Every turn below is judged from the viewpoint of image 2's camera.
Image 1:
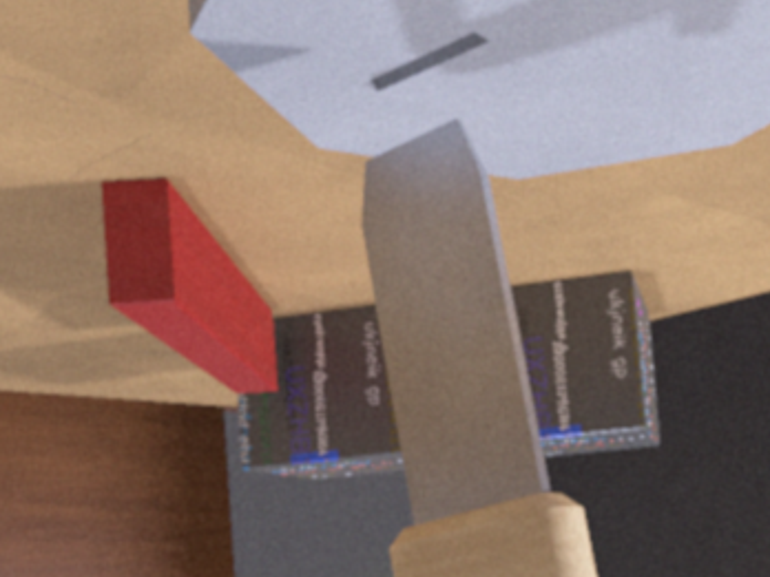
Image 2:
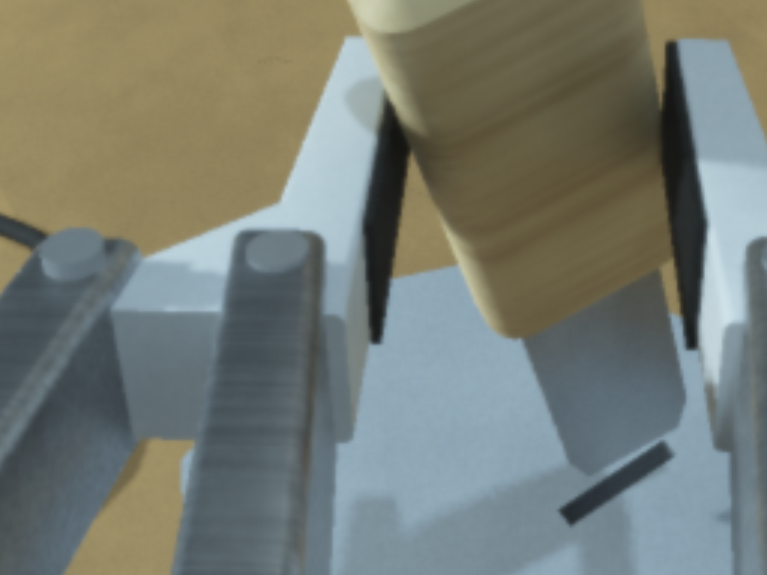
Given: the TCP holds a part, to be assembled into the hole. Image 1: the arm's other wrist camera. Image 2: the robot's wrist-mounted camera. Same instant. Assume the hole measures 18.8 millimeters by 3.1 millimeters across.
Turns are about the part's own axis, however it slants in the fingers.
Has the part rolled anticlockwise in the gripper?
yes
